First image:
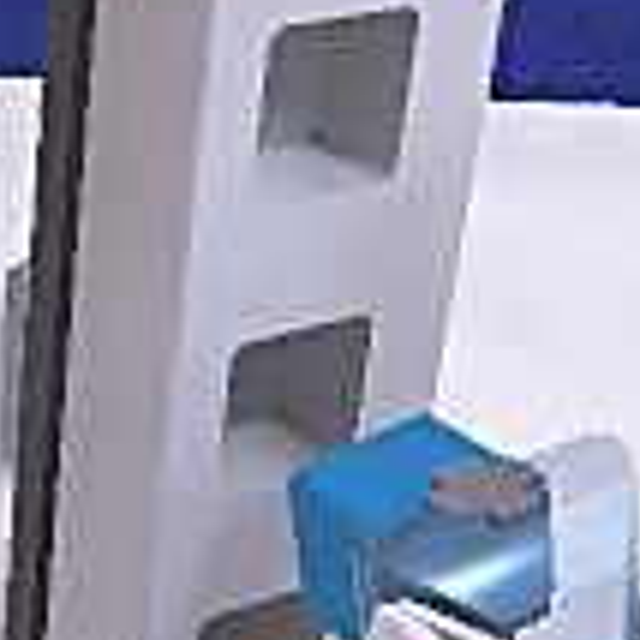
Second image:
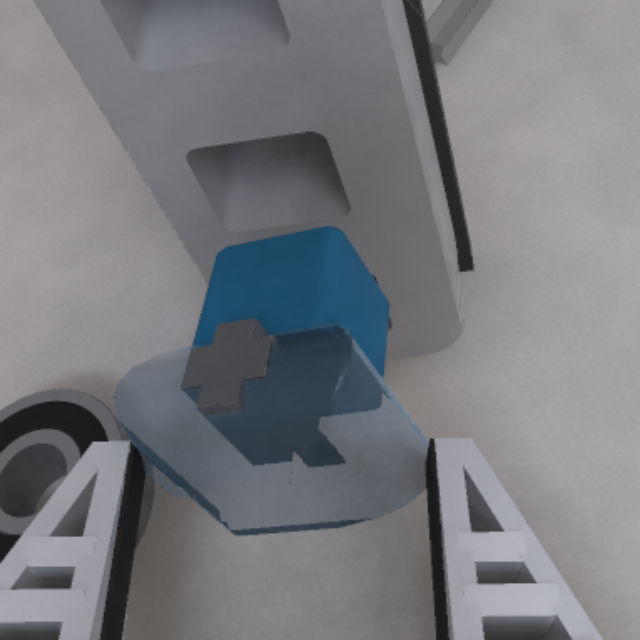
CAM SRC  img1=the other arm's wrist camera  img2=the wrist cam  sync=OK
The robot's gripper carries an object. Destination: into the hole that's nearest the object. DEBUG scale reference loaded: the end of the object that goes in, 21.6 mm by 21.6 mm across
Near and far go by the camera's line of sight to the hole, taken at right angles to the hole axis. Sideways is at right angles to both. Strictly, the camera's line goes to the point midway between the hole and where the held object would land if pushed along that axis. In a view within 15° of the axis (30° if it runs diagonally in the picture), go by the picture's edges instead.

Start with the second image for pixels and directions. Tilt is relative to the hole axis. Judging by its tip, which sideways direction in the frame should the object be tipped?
Left
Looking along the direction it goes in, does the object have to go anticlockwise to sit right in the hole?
No
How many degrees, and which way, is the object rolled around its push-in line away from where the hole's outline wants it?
12.0° counterclockwise.
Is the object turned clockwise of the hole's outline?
No.
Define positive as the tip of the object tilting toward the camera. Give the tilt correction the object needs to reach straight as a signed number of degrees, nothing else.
3.7
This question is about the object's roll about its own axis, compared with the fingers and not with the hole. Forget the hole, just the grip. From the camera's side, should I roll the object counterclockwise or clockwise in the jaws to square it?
clockwise
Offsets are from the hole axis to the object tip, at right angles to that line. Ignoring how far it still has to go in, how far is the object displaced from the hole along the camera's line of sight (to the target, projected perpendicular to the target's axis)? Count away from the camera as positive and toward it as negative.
+8 mm
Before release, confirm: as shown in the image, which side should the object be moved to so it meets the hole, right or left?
Left
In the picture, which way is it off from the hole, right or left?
right
